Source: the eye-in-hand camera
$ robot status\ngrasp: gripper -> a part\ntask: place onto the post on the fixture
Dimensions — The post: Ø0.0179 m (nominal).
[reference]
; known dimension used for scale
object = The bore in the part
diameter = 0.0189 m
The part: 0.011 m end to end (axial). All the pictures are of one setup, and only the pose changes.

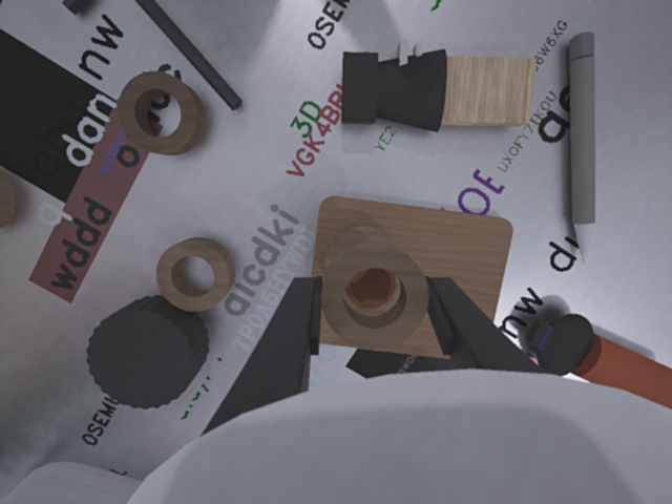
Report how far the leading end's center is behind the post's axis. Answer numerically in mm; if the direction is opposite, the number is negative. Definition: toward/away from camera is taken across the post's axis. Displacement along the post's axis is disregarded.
0

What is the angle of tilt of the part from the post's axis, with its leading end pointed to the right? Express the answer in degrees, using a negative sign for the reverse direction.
0

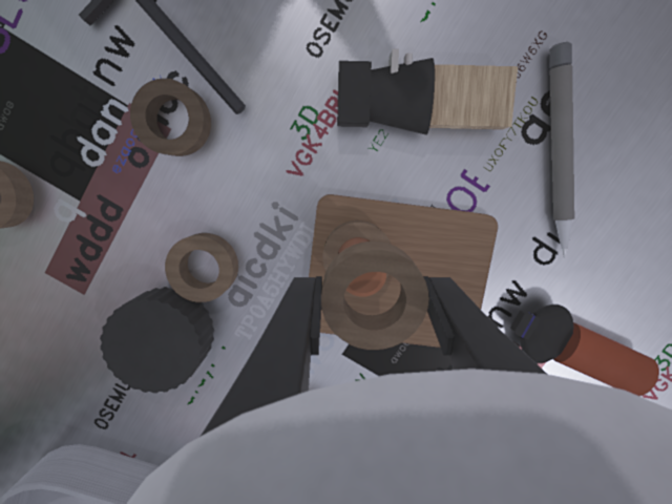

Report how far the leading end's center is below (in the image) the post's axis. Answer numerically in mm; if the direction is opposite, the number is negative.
0

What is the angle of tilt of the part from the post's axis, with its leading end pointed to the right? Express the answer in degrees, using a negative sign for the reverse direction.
0

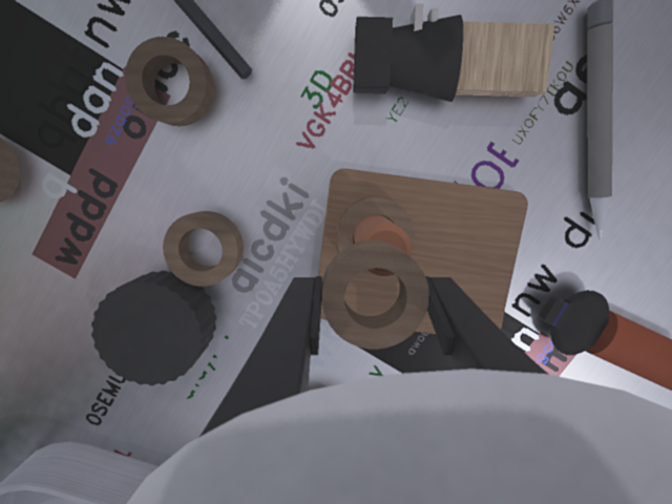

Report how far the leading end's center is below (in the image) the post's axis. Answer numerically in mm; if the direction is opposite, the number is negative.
12

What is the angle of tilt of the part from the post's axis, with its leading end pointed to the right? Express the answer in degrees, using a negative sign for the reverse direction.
-3

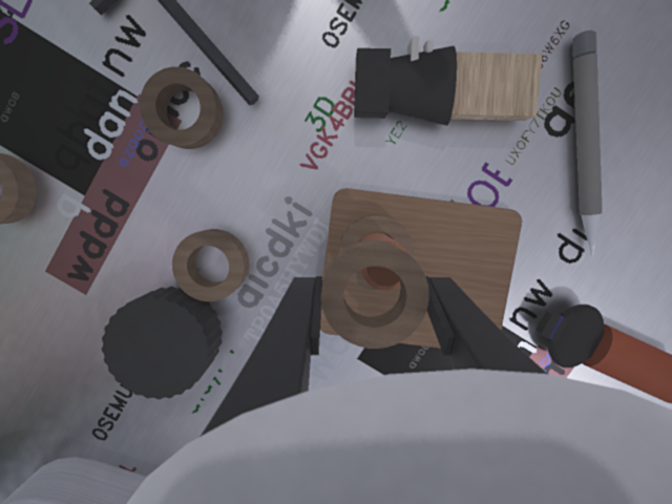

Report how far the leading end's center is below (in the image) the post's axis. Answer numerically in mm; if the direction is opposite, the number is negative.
6

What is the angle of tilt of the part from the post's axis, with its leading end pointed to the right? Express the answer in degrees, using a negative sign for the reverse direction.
0

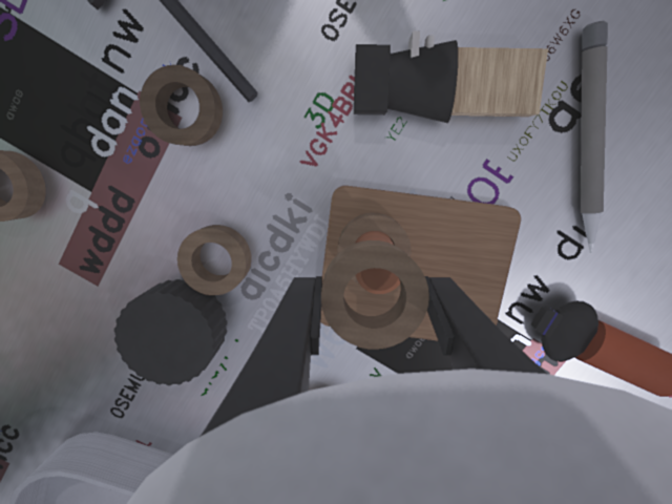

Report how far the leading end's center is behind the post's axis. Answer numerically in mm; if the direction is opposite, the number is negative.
1

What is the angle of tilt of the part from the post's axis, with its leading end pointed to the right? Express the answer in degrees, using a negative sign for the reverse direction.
-2

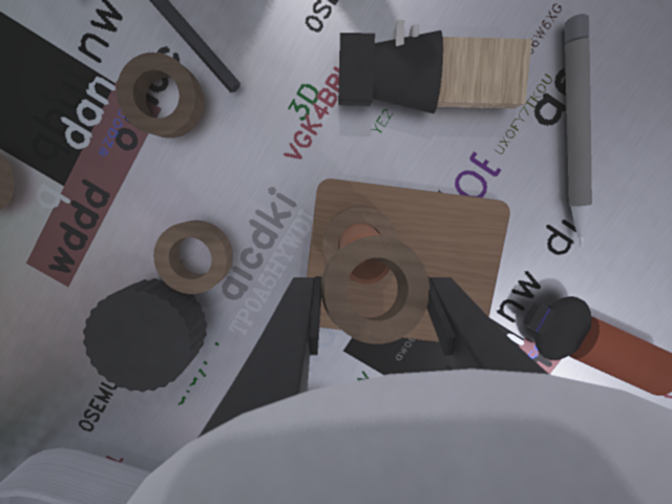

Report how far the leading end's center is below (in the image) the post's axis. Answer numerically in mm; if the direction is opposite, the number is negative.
8

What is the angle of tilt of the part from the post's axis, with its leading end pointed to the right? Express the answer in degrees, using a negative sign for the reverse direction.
-8

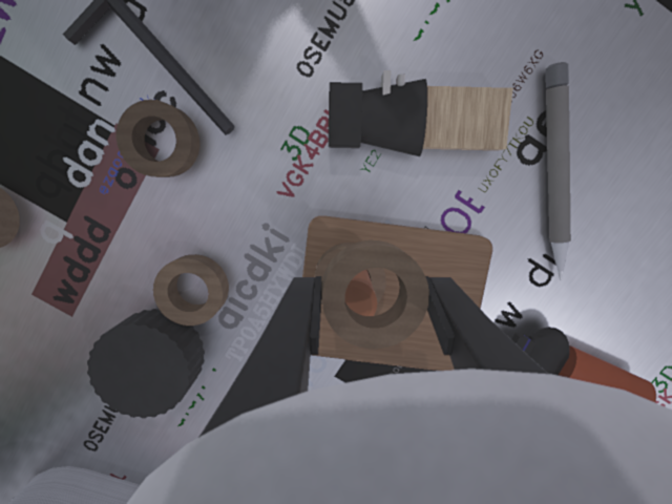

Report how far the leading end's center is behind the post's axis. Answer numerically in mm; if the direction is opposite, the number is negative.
-8

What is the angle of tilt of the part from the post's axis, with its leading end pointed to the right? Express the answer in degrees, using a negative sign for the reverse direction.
-3

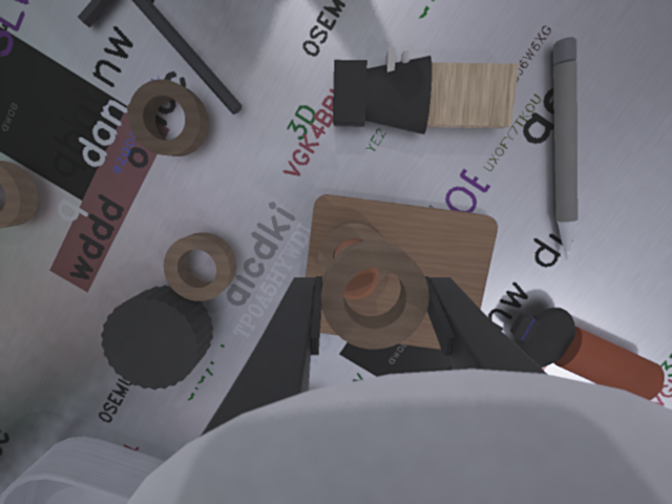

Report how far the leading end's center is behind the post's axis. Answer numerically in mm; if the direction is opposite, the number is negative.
0

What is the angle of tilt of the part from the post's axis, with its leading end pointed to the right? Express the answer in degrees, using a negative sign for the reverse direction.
-2
